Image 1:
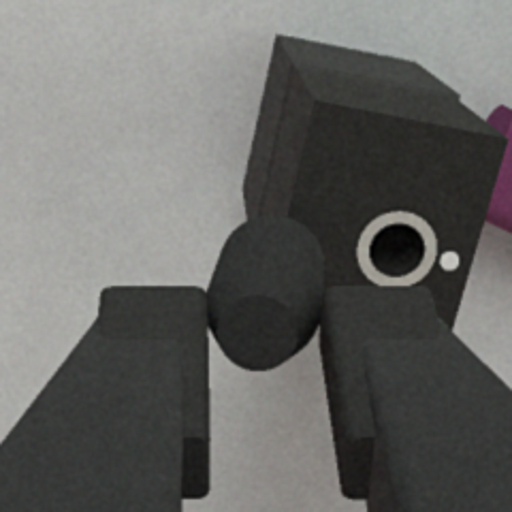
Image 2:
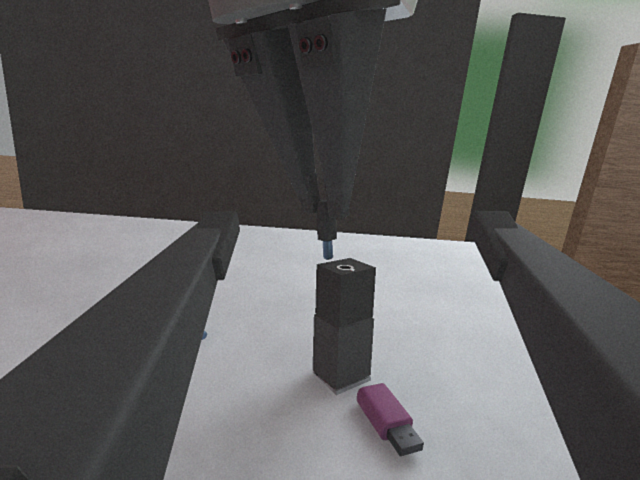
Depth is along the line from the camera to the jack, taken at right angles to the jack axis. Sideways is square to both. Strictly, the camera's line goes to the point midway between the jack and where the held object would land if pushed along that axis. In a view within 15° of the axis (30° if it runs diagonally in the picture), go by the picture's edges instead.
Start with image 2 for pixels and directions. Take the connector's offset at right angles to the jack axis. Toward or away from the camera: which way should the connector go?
Toward the camera

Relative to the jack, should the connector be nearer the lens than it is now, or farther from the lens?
Nearer

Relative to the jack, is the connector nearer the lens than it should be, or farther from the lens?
Farther

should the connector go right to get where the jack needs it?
yes

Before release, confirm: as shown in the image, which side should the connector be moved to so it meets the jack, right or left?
Right

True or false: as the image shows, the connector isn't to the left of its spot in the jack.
False

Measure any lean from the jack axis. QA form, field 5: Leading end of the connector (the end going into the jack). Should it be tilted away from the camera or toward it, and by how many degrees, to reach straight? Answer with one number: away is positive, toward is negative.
4°

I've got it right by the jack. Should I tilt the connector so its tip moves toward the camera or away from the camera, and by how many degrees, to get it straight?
Tip away from the camera, 4°

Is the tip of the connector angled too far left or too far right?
Too far right
